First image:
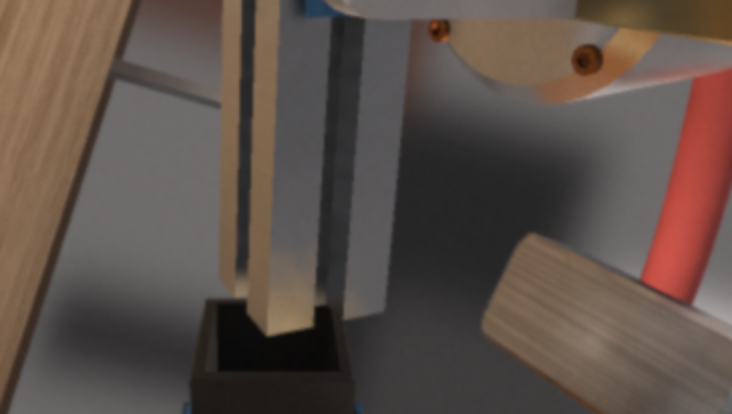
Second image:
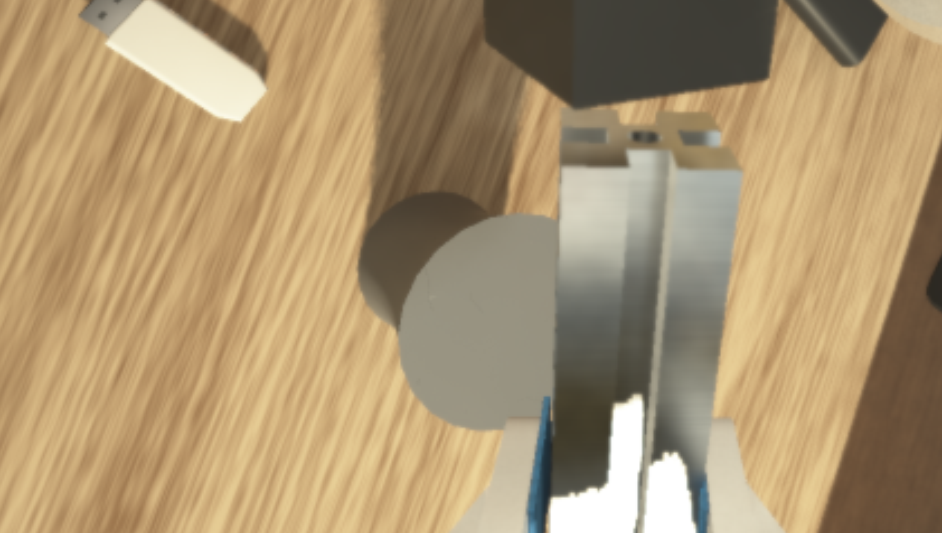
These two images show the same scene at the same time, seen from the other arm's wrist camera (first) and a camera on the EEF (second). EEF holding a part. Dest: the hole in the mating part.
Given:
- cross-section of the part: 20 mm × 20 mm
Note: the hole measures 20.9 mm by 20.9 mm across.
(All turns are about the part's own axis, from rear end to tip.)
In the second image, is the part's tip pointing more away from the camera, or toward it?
Toward
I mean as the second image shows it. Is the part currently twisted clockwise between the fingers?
No
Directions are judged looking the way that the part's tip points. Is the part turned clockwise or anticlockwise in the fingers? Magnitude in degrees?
Clockwise, 5°
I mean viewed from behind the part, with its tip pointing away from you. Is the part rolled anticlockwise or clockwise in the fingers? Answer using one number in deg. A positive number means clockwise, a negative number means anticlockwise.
5
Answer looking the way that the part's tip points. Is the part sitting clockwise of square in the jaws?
Yes
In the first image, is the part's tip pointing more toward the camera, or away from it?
Away
